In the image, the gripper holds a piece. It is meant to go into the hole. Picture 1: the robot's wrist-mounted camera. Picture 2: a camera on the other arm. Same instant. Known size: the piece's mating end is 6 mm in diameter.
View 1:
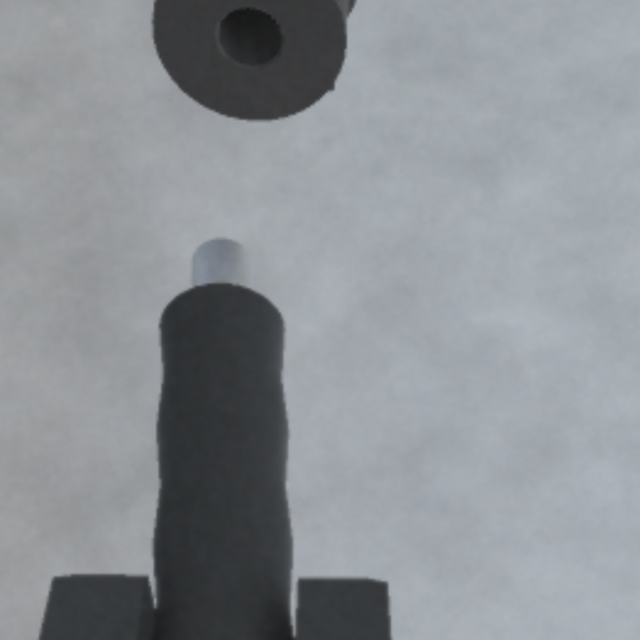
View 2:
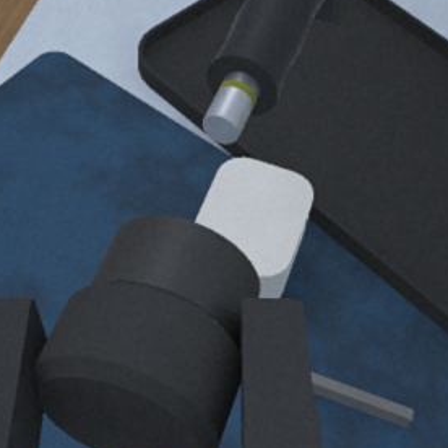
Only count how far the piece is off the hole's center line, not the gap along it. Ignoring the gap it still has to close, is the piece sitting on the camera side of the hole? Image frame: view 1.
No
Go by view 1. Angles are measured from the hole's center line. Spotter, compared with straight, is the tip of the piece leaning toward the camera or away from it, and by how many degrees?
Away from the camera, 3.5°
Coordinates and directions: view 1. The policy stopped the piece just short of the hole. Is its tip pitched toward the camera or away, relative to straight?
Its tip is pitched away from the camera.
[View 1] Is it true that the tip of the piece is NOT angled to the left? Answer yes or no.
no
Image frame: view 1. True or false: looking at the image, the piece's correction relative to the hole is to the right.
True
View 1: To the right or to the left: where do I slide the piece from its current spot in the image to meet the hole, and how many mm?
To the right, 1.0 mm
